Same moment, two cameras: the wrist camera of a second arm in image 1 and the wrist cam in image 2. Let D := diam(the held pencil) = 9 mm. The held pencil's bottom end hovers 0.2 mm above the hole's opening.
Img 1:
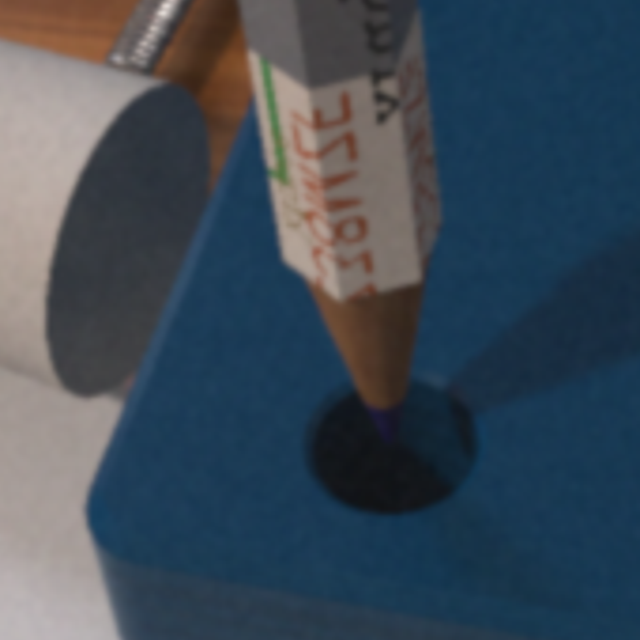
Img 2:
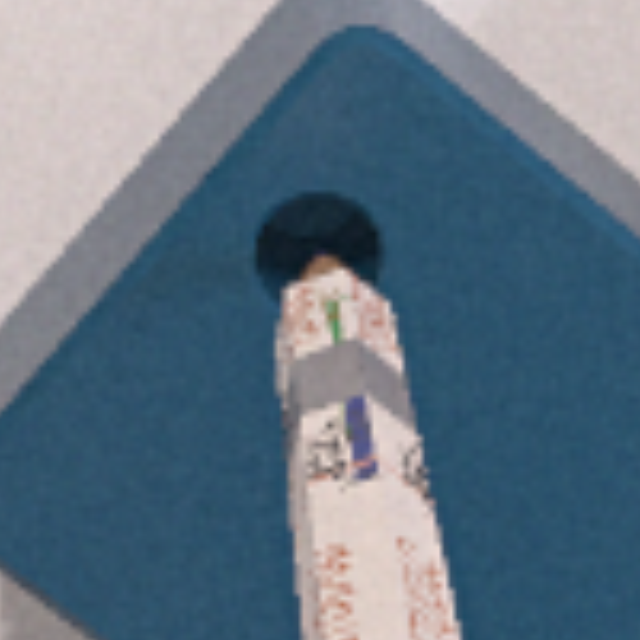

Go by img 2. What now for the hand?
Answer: It's lined up and straight, so guide it straight in.
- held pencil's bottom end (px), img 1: (390,436)
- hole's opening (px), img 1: (394,441)
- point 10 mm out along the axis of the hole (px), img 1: (380,333)
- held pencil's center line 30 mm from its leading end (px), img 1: (340,79)
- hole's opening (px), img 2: (318,258)
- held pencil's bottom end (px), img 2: (322,257)
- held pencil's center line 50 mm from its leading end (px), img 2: (356,480)
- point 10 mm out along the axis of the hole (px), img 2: (323,296)
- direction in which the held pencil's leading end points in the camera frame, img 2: [-0.06, -0.29, 0.96]
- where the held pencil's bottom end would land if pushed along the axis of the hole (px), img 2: (322,256)
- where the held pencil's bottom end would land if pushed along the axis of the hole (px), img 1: (390,437)
